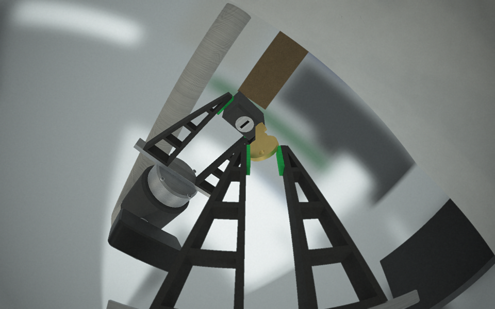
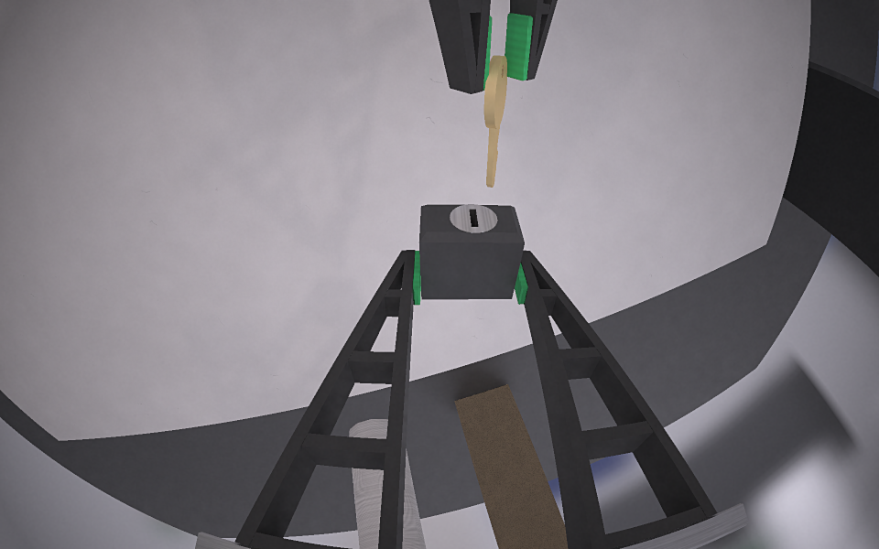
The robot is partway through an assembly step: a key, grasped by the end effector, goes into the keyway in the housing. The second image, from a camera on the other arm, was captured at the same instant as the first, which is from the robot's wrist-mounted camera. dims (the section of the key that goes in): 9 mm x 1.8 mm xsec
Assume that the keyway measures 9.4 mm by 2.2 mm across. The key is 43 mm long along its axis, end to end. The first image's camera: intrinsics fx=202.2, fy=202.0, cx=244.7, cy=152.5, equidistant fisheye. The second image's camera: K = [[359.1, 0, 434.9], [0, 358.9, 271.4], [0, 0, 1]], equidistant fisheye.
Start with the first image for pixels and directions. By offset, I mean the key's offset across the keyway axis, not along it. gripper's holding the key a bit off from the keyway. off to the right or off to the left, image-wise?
to the right

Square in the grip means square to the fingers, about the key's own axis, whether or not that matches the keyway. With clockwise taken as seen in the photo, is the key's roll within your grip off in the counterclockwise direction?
Yes

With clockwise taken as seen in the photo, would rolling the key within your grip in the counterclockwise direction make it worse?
Yes

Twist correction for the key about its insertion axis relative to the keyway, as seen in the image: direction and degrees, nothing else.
counterclockwise 18°

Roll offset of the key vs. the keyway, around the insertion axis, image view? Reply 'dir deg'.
cw 18

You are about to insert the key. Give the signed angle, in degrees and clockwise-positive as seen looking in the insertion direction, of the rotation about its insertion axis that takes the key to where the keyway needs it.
-18°

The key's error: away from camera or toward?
Toward the camera.
